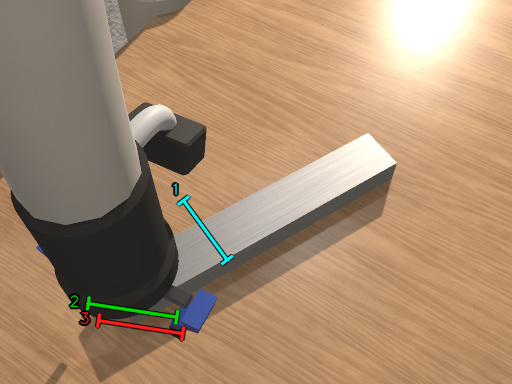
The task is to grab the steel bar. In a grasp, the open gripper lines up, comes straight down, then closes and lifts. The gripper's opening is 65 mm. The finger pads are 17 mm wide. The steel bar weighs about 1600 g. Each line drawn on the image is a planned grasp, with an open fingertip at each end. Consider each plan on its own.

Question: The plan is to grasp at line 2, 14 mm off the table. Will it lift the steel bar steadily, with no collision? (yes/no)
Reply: no

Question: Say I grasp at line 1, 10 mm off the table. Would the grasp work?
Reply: No
